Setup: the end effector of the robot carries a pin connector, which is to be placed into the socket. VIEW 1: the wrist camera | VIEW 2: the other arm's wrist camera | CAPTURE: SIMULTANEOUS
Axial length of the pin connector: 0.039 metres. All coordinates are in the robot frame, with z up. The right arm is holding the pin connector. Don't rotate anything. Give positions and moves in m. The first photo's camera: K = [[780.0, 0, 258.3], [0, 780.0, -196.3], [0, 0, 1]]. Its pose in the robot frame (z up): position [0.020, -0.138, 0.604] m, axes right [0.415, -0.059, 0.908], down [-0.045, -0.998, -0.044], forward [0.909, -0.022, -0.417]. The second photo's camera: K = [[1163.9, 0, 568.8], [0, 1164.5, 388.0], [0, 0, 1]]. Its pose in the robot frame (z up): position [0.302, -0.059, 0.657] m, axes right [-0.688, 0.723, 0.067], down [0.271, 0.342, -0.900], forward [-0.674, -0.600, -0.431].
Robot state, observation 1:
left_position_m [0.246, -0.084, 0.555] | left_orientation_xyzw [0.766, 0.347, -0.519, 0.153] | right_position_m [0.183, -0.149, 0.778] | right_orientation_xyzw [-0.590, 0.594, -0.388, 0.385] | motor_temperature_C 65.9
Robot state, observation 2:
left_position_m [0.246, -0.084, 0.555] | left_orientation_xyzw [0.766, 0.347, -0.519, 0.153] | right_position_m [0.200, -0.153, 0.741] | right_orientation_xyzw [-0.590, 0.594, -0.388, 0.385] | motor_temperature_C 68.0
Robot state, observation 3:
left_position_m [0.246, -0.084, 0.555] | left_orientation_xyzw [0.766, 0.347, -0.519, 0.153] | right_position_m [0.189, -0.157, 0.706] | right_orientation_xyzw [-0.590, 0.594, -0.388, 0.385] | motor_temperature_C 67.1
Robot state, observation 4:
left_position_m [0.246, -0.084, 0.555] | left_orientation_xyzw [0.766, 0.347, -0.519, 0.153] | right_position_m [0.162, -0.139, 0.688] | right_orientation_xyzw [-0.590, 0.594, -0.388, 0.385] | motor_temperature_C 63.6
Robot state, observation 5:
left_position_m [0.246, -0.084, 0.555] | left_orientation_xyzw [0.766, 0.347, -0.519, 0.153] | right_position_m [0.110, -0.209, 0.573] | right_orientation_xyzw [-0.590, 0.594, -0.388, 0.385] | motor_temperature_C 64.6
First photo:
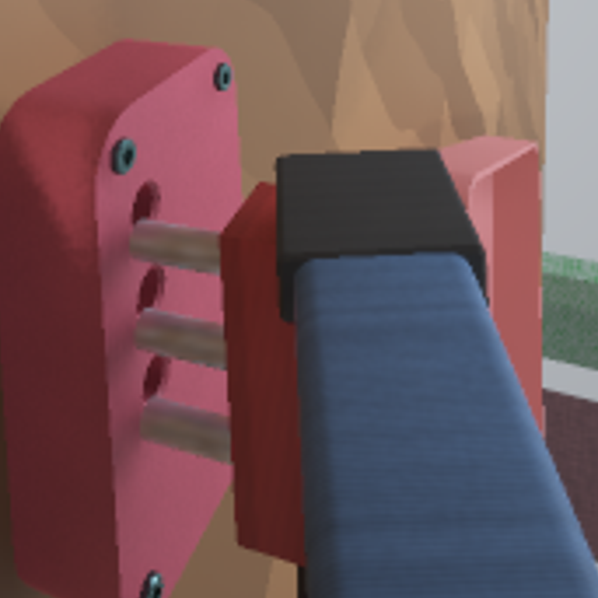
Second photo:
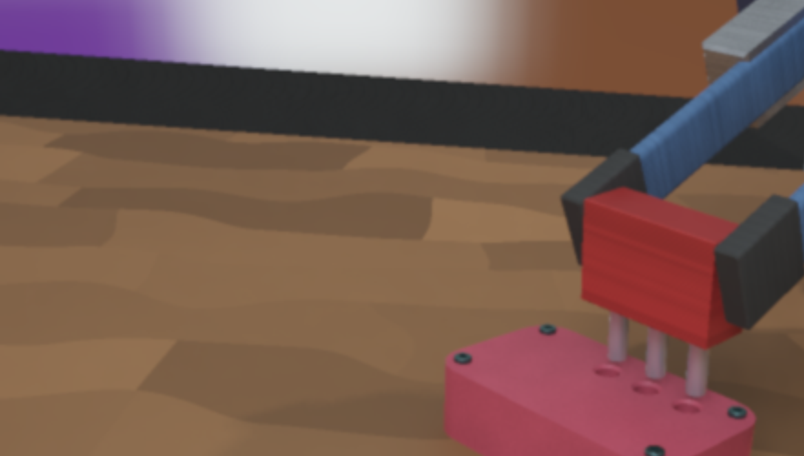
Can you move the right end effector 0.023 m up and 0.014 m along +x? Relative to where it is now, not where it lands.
[0.014, 0.000, 0.023]

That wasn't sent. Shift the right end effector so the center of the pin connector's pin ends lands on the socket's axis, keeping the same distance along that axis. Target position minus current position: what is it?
[0.005, 0.001, 0.000]
